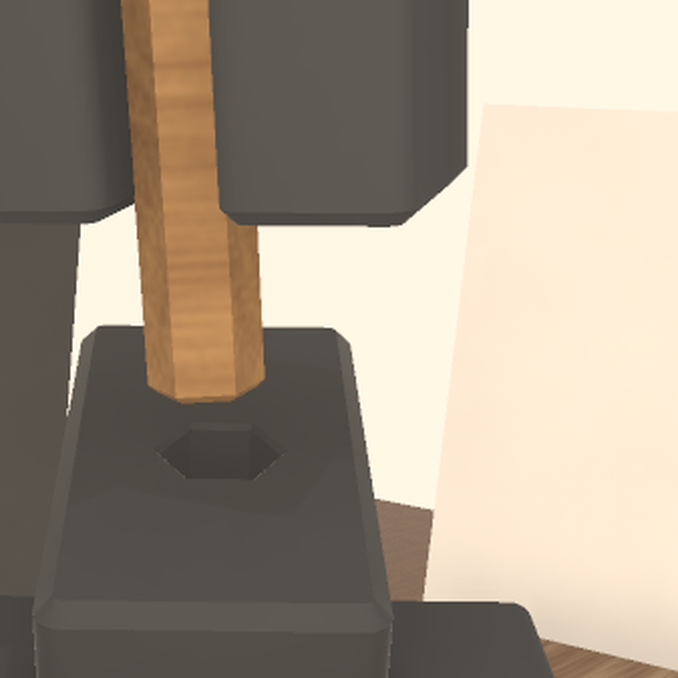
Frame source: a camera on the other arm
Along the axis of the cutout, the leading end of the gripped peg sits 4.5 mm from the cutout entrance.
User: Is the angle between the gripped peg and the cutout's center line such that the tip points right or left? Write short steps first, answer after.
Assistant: Tip at (206, 389)
20 mm back along its center line: (187, 71)
If it were straight, that would be at (209, 81)
The difference has a component of 22.4 px left
At about 16.82 px/mm, that's 22.4 / 16.82 = 1.3 mm
Its tail end leans asin(1.3 / 20) = 4° that way, so its tip points right
Final answer: right
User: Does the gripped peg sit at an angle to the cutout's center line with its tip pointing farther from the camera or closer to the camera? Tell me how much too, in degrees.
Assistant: 10 degrees closer
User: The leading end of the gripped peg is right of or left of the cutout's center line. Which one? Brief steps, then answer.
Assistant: Tip at (206, 389), cutout at (220, 450)
Gap along the axis ≈ 4.5 mm
Pushed straight in, it lands at (206, 449)
Its miss has a component of 14.1 px left
Scale that way ≈ 15.02 px/mm
Offset = 14.1 / 15.02 = 0.9 mm
Final answer: left
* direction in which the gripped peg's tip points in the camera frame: [0.06, 0.92, 0.38]
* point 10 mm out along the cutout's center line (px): (222, 311)
